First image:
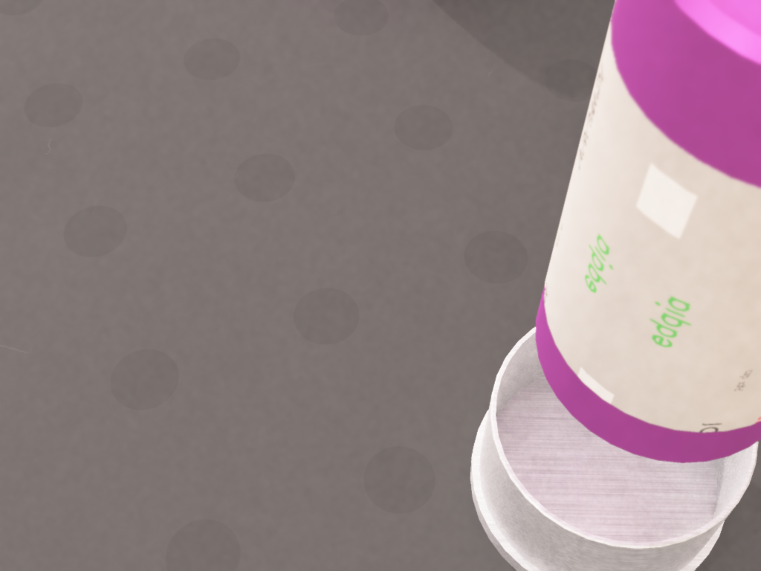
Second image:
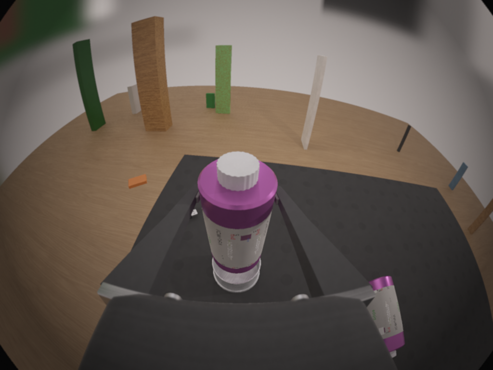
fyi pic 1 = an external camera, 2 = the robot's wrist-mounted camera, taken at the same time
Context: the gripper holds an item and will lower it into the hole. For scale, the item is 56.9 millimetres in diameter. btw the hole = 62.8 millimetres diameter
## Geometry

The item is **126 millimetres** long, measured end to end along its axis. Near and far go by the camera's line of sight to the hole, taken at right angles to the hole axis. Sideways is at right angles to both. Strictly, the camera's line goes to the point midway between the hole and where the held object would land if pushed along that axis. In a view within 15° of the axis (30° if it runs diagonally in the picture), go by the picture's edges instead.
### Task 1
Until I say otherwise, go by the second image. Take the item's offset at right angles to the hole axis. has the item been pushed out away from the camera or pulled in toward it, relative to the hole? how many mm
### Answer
pulled in toward the camera, 2.7 mm
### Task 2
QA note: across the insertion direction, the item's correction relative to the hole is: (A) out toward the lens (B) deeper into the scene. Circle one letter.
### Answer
B
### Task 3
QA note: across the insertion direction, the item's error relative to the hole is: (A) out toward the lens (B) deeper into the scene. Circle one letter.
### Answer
A
